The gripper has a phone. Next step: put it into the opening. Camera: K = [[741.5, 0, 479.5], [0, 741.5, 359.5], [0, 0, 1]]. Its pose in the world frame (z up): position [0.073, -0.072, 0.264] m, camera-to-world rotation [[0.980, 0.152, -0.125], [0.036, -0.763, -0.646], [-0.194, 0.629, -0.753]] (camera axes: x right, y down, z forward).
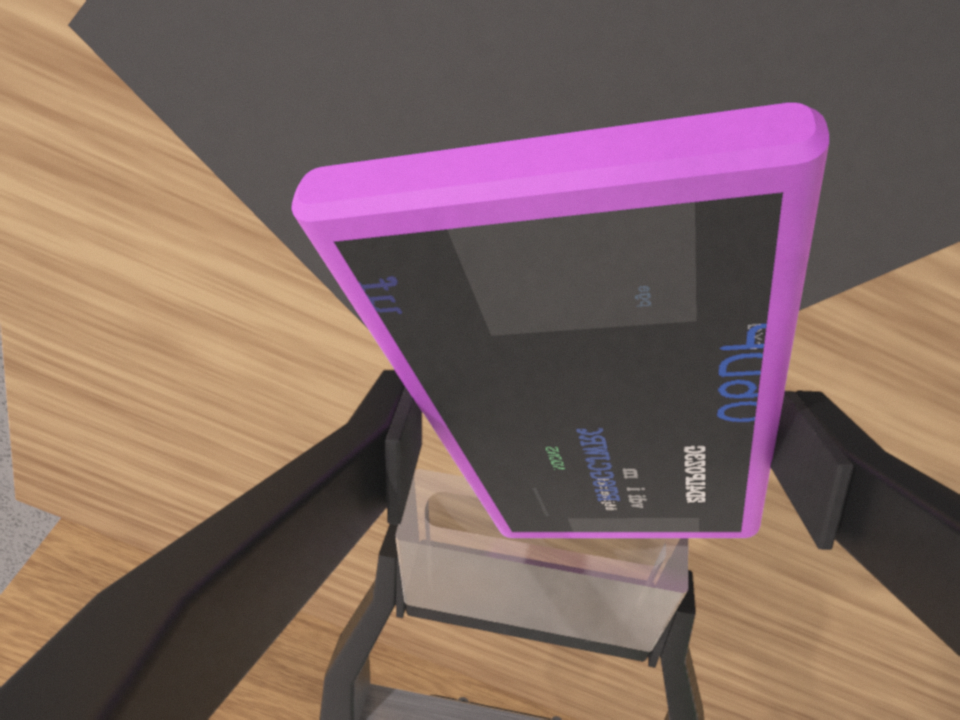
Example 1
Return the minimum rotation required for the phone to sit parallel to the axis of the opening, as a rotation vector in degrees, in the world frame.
[-10, 3, -14]

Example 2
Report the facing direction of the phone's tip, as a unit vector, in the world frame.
[0.22, -0.92, -0.33]

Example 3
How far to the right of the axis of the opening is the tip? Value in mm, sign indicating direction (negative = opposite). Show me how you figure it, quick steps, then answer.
Tip at (624,521), opening at (543,527)
Gap along the axis ≈ 12.8 mm
Pushed straight in, it lands at (614,546)
Its miss has a component of 73.6 px right
Scale that way ≈ 4.17 px/mm
Offset = 73.6 / 4.17 = 17.6 mm
Answer: 17.6

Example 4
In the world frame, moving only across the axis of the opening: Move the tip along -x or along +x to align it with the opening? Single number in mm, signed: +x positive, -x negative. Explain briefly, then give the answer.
Move right ≈ -17.6 mm, along [0.99, -0.04, 0.12]
Move to the far side ≈ -0.8 mm, along [0.13, 0.16, -0.98]
x: -17.6 × 0.99 + -0.8 × 0.13 = -17.5 mm
Answer: -17.5

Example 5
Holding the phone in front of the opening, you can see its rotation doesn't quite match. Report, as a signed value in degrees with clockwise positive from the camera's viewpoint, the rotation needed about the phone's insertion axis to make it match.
+5 degrees

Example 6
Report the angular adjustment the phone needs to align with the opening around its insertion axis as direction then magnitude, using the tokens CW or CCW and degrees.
CW 5

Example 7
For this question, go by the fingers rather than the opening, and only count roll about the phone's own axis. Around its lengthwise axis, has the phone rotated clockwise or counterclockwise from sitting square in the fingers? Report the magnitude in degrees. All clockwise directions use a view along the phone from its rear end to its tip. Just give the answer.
1 degree clockwise

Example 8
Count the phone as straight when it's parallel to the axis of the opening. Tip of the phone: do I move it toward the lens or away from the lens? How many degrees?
Toward the lens, 12°

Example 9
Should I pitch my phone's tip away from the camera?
No.

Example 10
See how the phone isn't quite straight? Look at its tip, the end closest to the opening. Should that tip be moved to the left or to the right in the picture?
Left

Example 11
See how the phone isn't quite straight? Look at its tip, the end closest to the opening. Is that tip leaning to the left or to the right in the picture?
Right

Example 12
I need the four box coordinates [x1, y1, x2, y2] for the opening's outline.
[425, 492, 665, 565]

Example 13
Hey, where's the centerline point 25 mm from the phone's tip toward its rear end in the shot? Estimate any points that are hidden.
(613,477)

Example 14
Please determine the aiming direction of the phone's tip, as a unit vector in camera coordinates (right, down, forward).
[0.24, 0.53, 0.81]

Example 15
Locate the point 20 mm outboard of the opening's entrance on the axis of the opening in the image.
(551,485)

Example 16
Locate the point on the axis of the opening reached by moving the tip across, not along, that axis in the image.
(548,501)
